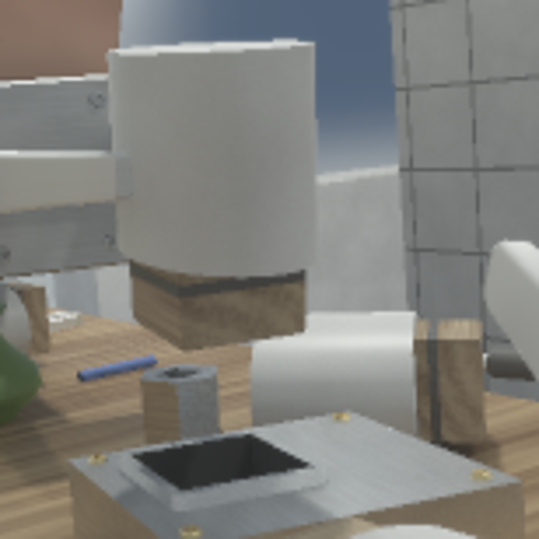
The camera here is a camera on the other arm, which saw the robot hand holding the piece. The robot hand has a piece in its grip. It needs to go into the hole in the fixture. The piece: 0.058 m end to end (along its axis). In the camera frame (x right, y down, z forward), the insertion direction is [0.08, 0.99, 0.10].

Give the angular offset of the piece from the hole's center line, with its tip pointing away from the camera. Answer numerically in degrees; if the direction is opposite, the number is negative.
5
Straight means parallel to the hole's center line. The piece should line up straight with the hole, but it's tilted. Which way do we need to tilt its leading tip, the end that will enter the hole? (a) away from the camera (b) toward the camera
b
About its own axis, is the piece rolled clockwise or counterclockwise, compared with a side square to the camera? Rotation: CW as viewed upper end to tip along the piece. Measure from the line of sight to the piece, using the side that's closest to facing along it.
Counterclockwise
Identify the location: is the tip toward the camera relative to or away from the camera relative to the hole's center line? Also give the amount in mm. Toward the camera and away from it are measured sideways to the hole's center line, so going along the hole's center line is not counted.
Hard to tell from this view: probably between 3.0 mm toward and 8.0 mm away. I'd look again from closer, or from another side.
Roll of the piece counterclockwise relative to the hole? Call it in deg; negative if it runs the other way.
0
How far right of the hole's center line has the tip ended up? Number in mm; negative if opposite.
1.7
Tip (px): (216, 327)
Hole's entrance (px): (218, 460)
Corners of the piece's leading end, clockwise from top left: (136, 322), (245, 306), (302, 333), (183, 352)
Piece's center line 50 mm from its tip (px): (207, 87)
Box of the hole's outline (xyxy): [129, 433, 314, 491]
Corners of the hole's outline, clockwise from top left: (129, 454), (250, 433), (314, 466), (180, 491)
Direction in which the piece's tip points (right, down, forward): [0.06, 0.98, 0.19]
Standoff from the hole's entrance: 28.0 mm
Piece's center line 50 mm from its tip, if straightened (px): (199, 87)
